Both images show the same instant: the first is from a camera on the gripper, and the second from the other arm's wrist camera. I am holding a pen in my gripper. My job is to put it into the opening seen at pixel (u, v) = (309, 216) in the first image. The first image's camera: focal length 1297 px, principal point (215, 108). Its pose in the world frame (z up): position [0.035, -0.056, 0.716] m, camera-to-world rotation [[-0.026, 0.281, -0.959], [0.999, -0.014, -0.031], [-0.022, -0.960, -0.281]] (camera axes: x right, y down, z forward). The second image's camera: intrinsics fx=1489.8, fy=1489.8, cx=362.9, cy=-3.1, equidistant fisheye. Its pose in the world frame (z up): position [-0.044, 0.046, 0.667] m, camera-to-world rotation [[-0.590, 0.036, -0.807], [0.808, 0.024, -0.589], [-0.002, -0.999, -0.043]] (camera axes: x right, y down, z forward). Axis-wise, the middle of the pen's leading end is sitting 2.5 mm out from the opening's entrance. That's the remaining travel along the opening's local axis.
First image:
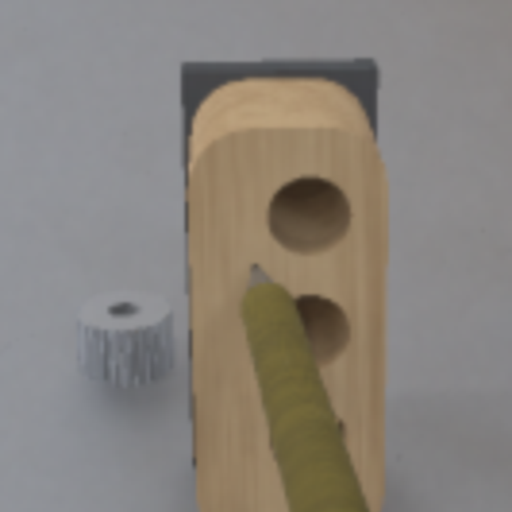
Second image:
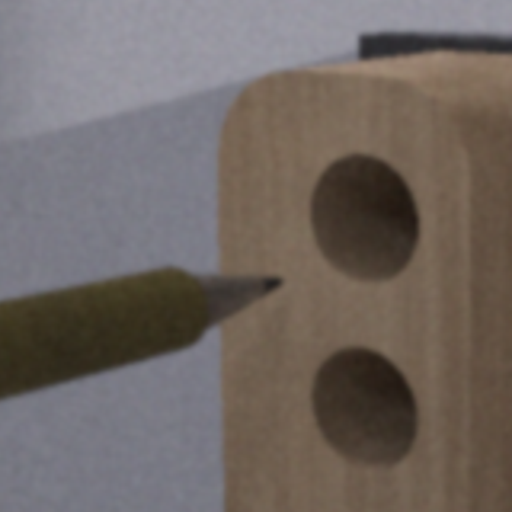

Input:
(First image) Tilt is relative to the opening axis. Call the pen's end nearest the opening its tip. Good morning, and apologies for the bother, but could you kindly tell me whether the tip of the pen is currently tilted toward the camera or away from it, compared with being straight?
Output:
Away
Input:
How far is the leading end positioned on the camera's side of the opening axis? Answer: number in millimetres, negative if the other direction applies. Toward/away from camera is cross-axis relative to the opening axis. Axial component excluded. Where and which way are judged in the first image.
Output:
-7
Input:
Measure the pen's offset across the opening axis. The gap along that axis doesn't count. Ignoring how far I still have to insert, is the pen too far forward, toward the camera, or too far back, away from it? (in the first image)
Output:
It's too far back.
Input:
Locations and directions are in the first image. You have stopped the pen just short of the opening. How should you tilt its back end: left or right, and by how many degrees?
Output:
Left, 5°
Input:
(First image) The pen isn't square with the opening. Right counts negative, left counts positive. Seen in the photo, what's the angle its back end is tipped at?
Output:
-5°
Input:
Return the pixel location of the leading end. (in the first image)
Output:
(254, 265)
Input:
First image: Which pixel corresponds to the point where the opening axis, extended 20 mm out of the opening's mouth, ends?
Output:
(317, 263)
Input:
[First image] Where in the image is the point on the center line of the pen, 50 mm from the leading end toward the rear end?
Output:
(293, 395)
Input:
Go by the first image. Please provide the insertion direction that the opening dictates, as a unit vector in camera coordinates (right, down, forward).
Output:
[0.00, -0.28, 0.96]
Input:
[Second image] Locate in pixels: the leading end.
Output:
(280, 281)
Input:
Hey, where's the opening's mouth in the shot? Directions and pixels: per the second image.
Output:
(363, 219)
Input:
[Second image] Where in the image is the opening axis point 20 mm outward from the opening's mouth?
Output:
(245, 251)
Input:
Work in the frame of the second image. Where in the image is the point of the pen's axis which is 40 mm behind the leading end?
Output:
(34, 342)
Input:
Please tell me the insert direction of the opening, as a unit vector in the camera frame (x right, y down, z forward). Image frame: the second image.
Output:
[0.57, -0.04, 0.82]
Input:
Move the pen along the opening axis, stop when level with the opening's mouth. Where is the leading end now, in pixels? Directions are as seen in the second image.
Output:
(294, 277)
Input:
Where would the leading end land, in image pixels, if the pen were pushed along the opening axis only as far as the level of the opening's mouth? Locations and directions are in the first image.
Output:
(254, 259)
